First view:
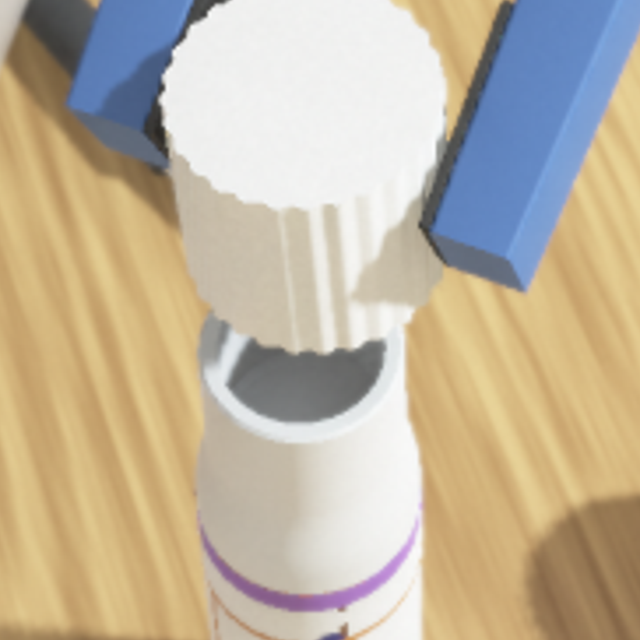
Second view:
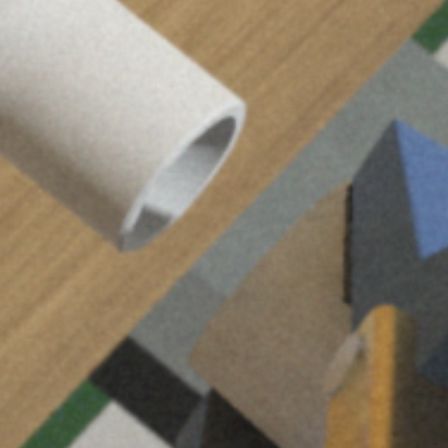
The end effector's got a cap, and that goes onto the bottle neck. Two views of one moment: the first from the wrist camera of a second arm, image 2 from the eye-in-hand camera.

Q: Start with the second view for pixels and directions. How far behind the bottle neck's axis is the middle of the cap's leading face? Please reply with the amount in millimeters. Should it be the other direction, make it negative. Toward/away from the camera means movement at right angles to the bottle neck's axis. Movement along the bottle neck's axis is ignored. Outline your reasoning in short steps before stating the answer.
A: The second view: leading end at [273, 271], bottle neck at [185, 179]
The first view: leading end at [318, 238], bottle neck at [301, 347]
Let g be the gap along the axis, d the offset away from the second view's camera, and s the offset downward in the second view
s ≈ 1.6 mm
In the second view it looks 12.6 mm out along the axis: 0.97 g + 0.23 d = 12.6
In the first view it looks 2.2 mm across the axis (right is positive): -0.78 d - 0.63 s = 2.2
Solving: g = 14.0 mm, d = -4.1 mm
Final answer: -4.1
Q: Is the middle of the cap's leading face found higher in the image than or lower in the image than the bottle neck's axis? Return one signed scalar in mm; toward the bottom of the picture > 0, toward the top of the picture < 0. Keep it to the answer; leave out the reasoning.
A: +1.6
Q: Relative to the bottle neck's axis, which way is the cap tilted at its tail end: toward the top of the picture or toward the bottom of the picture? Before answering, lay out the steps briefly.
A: Leading end at [273, 271]
10 mm back along its center line: [347, 337]
If it were straight, that would be at [350, 333]
The difference has a component of 4.8 px toward the bottom of the picture
At about 9.94 px/mm, that's 4.8 / 9.94 = 0.5 mm
Its tail end leans asin(0.5 / 10) = 3° that way, so its leading end points toward the top of the picture
Final answer: down
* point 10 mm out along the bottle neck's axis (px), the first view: [298, 296]
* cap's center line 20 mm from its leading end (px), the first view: [305, 117]
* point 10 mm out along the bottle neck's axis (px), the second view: [259, 239]
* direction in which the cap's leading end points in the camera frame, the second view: [-0.75, -0.66, 0.06]
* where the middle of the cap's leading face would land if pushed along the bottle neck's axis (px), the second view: [167, 186]
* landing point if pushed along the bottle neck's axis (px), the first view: [321, 311]
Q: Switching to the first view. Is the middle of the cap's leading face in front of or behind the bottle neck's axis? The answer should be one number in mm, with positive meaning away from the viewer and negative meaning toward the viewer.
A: +3.9
